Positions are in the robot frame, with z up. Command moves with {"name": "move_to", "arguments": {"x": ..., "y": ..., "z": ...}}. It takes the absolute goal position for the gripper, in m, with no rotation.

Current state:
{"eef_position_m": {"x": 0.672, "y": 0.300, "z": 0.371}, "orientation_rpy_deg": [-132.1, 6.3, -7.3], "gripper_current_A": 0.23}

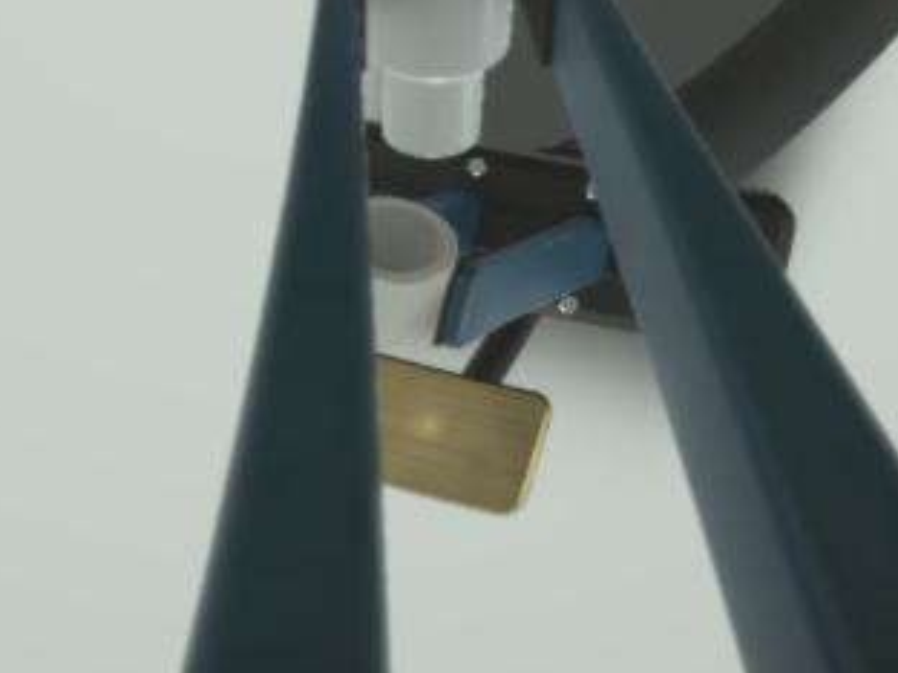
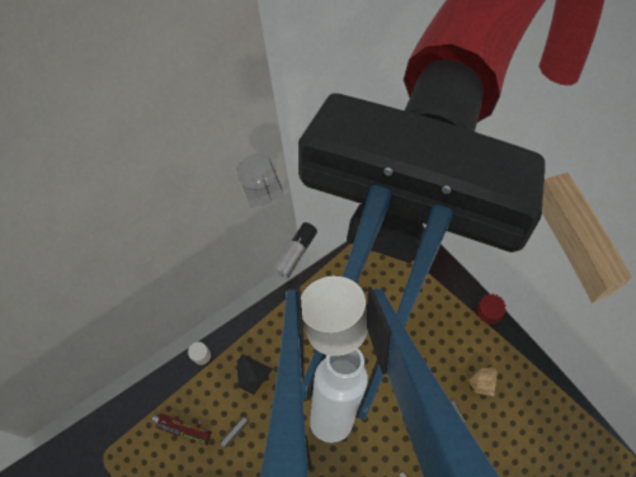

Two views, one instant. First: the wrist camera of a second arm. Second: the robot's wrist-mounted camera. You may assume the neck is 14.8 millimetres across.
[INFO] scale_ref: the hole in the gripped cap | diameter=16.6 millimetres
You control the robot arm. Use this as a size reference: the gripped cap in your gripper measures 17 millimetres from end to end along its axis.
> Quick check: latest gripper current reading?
0.23 A
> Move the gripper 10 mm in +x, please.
{"name": "move_to", "arguments": {"x": 0.682, "y": 0.300, "z": 0.371}}
